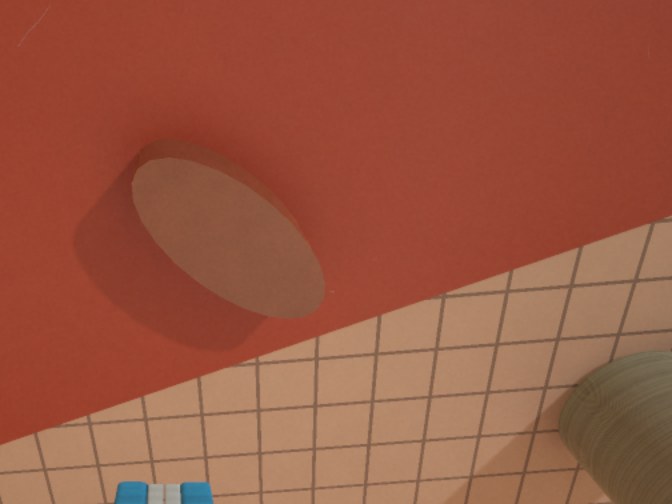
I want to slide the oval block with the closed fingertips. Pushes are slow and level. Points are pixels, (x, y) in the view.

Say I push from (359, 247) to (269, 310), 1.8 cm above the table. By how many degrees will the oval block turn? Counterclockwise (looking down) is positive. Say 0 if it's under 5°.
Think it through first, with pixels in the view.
In the view, it goes mostly left.
The center of mass is at (229, 230).
The push's line passes below the center of mass.
Pushing left, below the center of mass, turns it clockwise.
Answer: -34
